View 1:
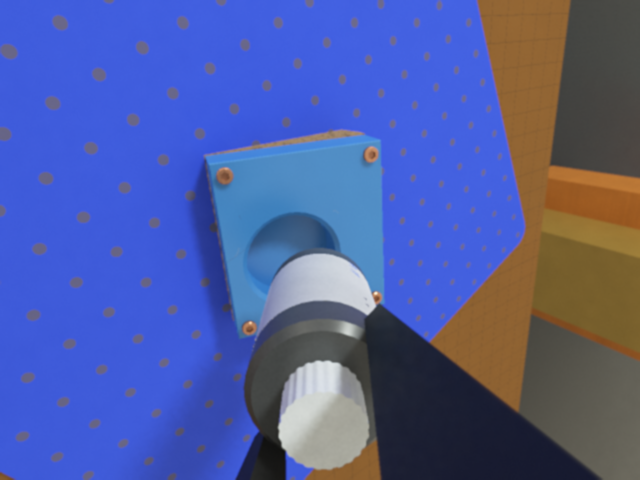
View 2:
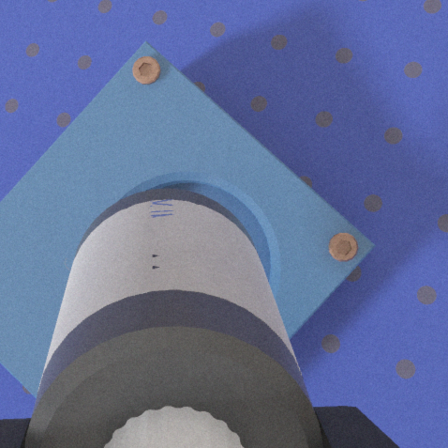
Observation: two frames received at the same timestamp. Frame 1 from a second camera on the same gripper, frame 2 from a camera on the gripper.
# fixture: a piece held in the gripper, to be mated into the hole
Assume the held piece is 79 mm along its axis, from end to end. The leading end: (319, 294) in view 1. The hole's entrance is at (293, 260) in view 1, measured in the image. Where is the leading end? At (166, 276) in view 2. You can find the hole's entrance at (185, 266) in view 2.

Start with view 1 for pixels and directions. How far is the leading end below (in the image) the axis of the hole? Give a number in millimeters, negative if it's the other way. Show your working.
Leading end at (319, 294), hole at (293, 260)
Gap along the axis ≈ 35.7 mm
Pushed straight in, it lands at (295, 258)
Its miss has a component of 1.8 px toward the top of the picture
Scale that way ≈ 2.02 px/mm
Offset = 1.8 / 2.02 = 0.9 mm
Answer: -0.9
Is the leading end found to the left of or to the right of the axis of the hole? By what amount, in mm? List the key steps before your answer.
Leading end at (319, 294), hole at (293, 260)
Gap along the axis ≈ 35.7 mm
Pushed straight in, it lands at (295, 258)
Its miss has a component of 1.6 px to the right
Scale that way ≈ 2.14 px/mm
Offset = 1.6 / 2.14 = 0.7 mm
Answer: 0.7 mm right
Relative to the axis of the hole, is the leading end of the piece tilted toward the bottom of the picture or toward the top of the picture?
Down
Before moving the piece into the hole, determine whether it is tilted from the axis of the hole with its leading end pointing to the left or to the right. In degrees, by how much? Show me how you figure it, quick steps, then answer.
Leading end at (319, 294)
50 mm back along its center line: (321, 360)
If it were straight, that would be at (374, 375)
The difference has a component of 50.7 px to the left
At about 3.47 px/mm, that's 50.7 / 3.47 = 14.6 mm
Its tail end leans asin(14.6 / 50) = 17° that way, so its leading end points to the right
Answer: 17° right
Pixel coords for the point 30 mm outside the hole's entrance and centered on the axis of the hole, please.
(312, 289)
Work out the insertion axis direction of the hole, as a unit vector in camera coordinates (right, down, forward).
[-0.30, -0.34, 0.89]
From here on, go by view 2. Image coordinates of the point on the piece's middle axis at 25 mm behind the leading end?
(168, 329)
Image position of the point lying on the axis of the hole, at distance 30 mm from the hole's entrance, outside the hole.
(174, 273)
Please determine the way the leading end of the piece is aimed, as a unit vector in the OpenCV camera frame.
[-0.01, -0.24, 0.97]
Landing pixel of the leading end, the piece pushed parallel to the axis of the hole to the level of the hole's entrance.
(180, 266)
